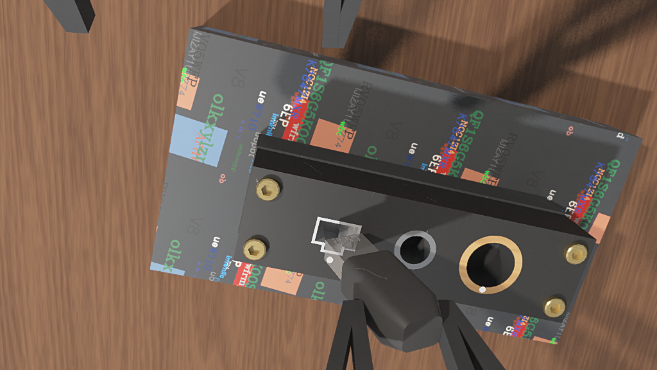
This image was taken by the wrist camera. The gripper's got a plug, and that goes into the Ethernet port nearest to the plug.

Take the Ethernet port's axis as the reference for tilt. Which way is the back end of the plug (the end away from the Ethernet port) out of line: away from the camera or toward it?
Away from the camera

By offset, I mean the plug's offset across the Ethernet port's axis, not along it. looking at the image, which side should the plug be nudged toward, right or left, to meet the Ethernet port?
left

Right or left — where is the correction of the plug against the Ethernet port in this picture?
Left

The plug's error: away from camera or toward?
Away from the camera.

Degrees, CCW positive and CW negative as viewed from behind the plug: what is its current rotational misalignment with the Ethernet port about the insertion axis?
13°

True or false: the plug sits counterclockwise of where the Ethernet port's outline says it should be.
True.

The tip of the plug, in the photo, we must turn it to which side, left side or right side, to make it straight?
right
